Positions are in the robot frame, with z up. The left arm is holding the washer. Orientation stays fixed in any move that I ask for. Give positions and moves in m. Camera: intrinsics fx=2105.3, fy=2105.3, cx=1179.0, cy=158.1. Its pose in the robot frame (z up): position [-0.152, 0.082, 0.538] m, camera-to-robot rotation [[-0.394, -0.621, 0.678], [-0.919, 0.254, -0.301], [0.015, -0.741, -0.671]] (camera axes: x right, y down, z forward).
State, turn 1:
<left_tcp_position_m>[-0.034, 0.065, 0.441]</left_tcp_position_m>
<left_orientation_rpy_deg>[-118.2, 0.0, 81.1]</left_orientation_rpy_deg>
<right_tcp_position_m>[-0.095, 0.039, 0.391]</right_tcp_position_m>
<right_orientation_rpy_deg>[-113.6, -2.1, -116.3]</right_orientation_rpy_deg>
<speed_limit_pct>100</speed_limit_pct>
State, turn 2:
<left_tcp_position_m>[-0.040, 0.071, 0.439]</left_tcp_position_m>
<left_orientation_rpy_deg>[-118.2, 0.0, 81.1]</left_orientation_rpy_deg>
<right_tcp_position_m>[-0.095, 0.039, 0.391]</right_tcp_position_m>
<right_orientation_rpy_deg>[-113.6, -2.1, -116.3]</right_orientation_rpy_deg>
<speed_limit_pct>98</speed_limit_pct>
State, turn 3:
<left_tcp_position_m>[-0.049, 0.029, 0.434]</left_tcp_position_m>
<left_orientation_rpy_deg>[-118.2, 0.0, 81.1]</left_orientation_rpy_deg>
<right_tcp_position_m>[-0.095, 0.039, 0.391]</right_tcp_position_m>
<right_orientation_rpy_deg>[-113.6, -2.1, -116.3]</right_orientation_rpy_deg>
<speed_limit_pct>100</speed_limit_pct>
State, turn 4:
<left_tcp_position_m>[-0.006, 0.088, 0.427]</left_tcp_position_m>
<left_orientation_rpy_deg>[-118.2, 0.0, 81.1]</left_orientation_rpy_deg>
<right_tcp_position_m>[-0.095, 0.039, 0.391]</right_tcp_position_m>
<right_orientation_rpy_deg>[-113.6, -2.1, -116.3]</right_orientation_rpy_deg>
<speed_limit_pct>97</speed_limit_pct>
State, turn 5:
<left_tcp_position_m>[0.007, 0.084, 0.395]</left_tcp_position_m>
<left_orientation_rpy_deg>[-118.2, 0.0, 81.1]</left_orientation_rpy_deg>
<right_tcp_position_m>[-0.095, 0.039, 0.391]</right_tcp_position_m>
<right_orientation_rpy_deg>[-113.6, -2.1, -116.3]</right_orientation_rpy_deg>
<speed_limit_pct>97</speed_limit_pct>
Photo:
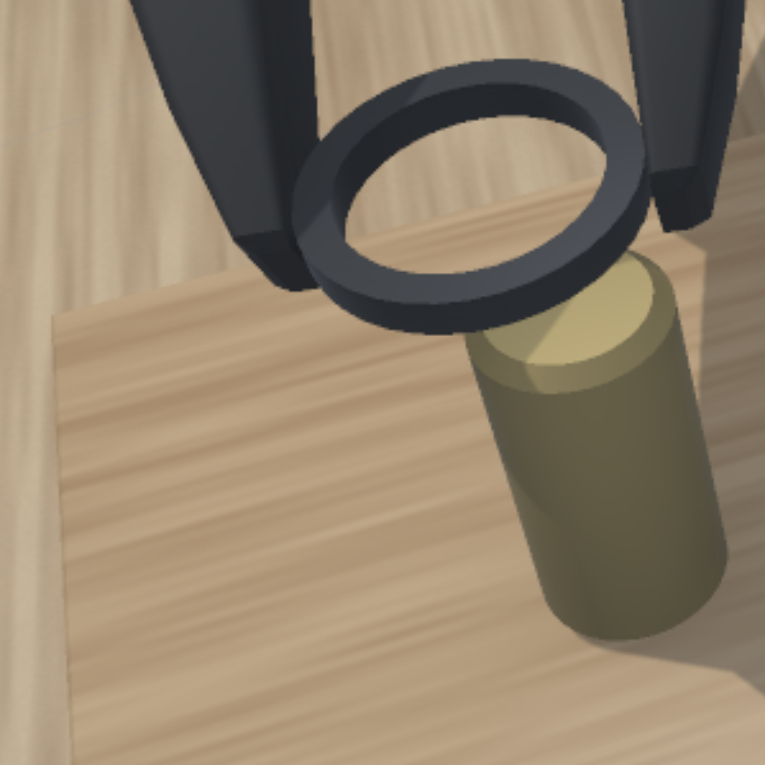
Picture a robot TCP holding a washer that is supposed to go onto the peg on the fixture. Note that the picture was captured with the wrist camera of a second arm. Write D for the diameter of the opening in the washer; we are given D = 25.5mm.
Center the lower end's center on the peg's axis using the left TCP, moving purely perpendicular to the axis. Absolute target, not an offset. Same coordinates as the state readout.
[0.008, 0.079, 0.395]
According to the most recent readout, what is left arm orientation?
[-118.2, 0.0, 81.1]
